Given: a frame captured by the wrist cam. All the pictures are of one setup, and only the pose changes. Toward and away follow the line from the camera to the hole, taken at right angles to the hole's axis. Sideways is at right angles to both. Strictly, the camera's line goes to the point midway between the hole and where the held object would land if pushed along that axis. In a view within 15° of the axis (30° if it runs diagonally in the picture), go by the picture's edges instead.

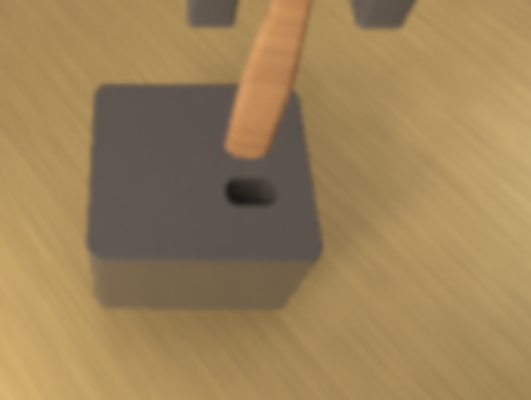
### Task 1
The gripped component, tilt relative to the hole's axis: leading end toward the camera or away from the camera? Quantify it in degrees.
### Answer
away, 0.2°
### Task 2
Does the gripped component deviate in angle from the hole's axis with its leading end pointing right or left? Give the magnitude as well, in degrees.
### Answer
left, 0.4°
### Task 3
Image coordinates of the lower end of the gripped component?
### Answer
x=245, y=152
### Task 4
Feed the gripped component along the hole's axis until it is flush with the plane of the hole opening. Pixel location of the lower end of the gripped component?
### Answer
x=233, y=191

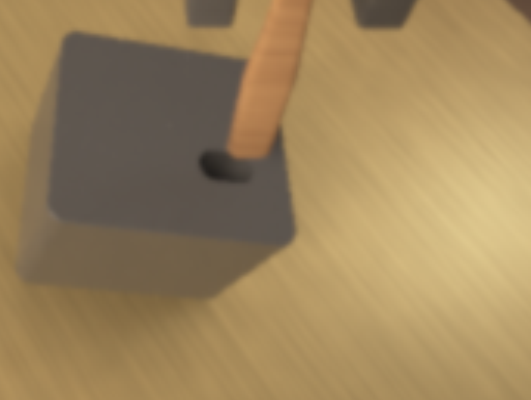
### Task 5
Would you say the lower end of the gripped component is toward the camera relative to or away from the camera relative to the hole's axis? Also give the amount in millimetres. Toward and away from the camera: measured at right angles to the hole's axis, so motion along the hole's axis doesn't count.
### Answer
away, 1.8 mm
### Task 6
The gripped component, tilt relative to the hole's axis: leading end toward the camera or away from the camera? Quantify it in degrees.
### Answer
away, 11.3°
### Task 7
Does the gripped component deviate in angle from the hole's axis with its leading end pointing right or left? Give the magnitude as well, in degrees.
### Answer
right, 11.3°
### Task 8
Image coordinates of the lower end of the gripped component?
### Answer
x=246, y=154
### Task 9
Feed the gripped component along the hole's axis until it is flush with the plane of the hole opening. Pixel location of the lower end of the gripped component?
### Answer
x=234, y=167
